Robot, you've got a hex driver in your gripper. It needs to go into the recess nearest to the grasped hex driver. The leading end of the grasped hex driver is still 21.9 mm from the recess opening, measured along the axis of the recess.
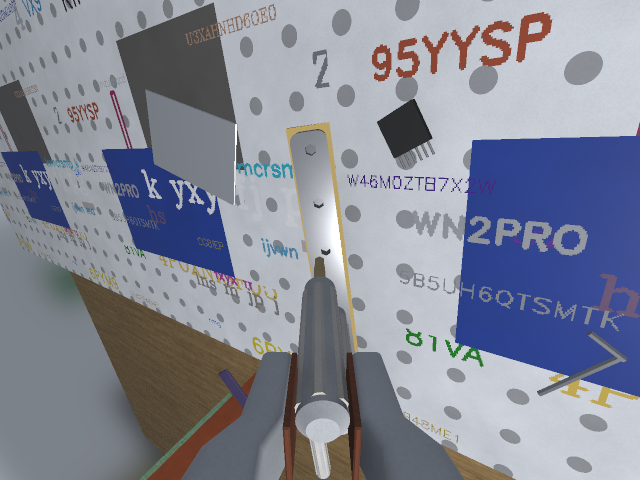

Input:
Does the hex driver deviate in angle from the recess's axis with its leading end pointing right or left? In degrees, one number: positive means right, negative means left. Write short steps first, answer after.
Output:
Leading end at (319, 260)
50 mm back along its center line: (320, 308)
If it were straight, that would be at (318, 308)
The difference has a component of 1.5 px right
At about 2.27 px/mm, that's 1.5 / 2.27 = 0.7 mm
Its tail end leans asin(0.7 / 50) = 1° that way, so its leading end points left
Answer: -1
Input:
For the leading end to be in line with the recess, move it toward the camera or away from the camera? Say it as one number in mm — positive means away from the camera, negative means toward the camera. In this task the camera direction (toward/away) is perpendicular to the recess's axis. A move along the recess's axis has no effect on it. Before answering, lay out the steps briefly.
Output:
Leading end at (319, 260), recess at (325, 250)
Gap along the axis ≈ 21.9 mm
Pushed straight in, it lands at (319, 246)
Its miss has a component of 4.4 px toward the camera
Scale that way ≈ 1.42 px/mm
Offset = 4.4 / 1.42 = 3.1 mm
Answer: +3.1
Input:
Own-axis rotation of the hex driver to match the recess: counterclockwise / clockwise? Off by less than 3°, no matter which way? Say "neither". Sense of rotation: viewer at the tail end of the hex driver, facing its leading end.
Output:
Counterclockwise
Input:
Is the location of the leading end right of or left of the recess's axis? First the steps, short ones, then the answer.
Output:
Leading end at (319, 260), recess at (325, 250)
Gap along the axis ≈ 21.9 mm
Pushed straight in, it lands at (319, 246)
Its miss has a component of 6.2 px left
Scale that way ≈ 1.53 px/mm
Offset = 6.2 / 1.53 = 4.1 mm
Answer: Left
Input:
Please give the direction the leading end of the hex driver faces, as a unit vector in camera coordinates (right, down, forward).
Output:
[-0.01, -0.36, 0.93]
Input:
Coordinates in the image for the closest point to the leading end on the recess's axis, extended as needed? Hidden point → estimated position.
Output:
(326, 265)
